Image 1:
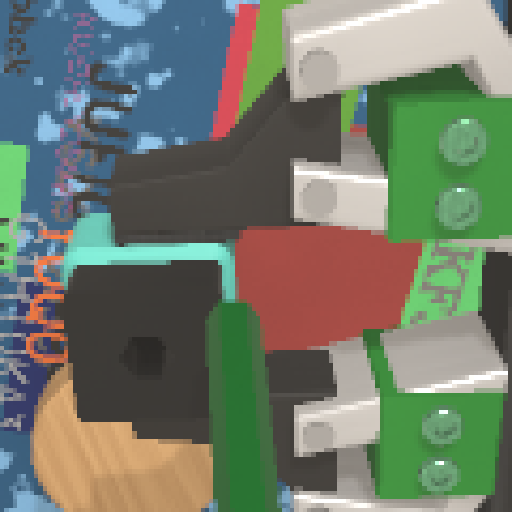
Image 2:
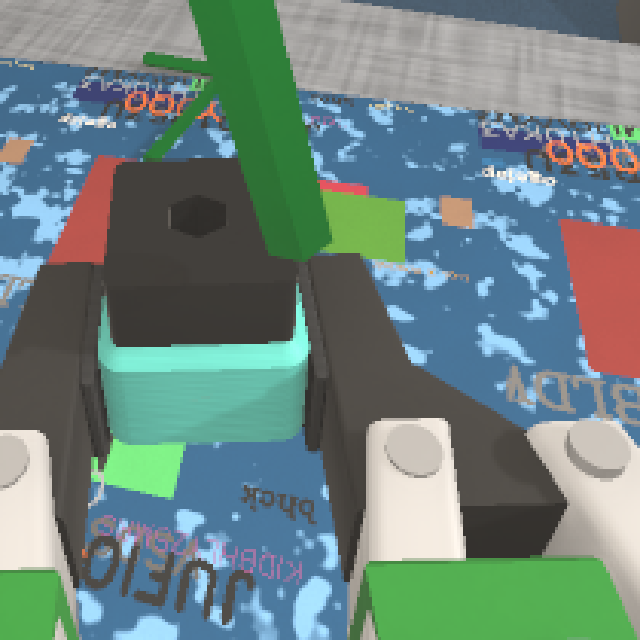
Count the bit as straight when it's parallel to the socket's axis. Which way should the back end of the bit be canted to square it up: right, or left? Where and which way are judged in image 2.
It should be canted right.
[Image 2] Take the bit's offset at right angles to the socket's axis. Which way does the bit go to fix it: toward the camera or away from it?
Away from the camera, 10 mm.
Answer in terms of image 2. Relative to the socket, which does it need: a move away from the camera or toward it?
away
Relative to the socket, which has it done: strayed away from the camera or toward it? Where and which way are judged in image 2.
toward
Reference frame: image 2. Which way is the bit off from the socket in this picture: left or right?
right
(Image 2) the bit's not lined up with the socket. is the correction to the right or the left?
to the left
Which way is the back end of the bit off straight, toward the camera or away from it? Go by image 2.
Toward the camera, by 4°.
